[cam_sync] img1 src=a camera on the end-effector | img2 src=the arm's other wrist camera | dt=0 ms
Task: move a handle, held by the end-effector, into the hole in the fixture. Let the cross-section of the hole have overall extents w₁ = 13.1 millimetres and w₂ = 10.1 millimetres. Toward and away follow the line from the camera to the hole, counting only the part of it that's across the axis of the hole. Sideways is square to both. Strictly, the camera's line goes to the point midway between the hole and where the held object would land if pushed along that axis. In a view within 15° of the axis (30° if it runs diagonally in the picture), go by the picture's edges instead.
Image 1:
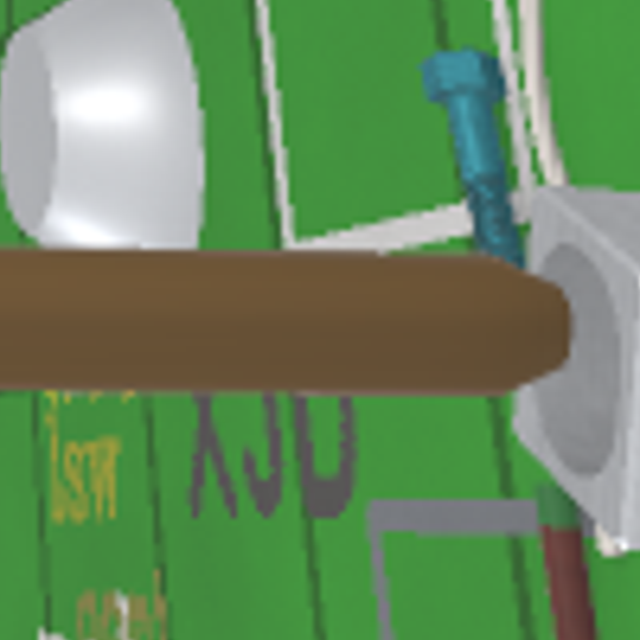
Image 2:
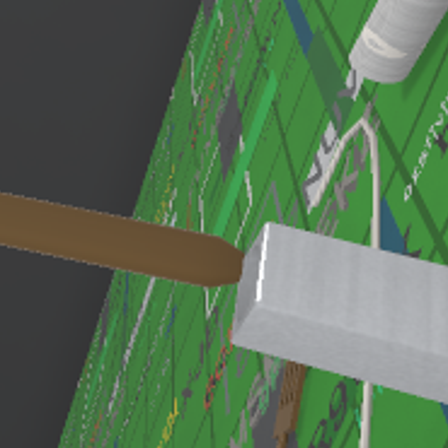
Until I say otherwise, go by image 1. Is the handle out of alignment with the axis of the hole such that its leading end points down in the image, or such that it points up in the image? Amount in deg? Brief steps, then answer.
Leading end at (556, 325)
30 mm back along its center line: (61, 319)
If it were straight, that would be at (63, 282)
The difference has a component of 37.1 px down in the image
At about 18.21 px/mm, that's 37.1 / 18.21 = 2.0 mm
Its back end leans asin(2.0 / 30) = 4° that way, so its leading end points up in the image
Answer: 4° up
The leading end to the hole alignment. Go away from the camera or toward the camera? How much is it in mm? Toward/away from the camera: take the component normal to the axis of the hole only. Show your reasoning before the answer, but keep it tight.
Image 1: leading end at (556, 325), hole at (574, 359)
Image 2: leading end at (240, 267), hole at (247, 282)
Let g be the gap along the axis, d the offset away from image 1's camera, and s the offset downward in image 1
s ≈ -1.8 mm
In image 1 it looks 0.8 mm out along the axis: 0.89 g + 0.45 d = 0.8
In image 2 it looks -2.0 mm across the axis (down is positive): 0.86 d + 0.51 s = -2.0
Solving: g = 1.5 mm, d = -1.3 mm
Answer: 1.3 mm away
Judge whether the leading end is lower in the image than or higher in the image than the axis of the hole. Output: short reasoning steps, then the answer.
Leading end at (556, 325), hole at (574, 359)
Gap along the axis ≈ 1.5 mm
Pushed straight in, it lands at (581, 328)
Its miss has a component of 32.2 px up in the image
Scale that way ≈ 18.41 px/mm
Offset = 32.2 / 18.41 = 1.7 mm
Answer: Higher
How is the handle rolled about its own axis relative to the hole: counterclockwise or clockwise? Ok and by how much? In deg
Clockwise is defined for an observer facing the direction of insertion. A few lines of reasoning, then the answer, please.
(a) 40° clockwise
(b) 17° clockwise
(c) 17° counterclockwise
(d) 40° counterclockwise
Across its leading end, its midline runs from (549, 360) to (563, 290)
Matched to the hole, that would run from (555, 368) to (556, 282)
So it's rolled about 17° clockwise
Answer: b
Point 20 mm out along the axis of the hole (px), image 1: (246, 330)
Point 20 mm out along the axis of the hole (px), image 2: (119, 248)
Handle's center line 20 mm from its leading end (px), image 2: (111, 241)
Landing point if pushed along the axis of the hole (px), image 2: (250, 270)
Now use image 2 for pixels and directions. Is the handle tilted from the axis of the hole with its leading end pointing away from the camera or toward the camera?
Away
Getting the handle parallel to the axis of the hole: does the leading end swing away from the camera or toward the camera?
Toward
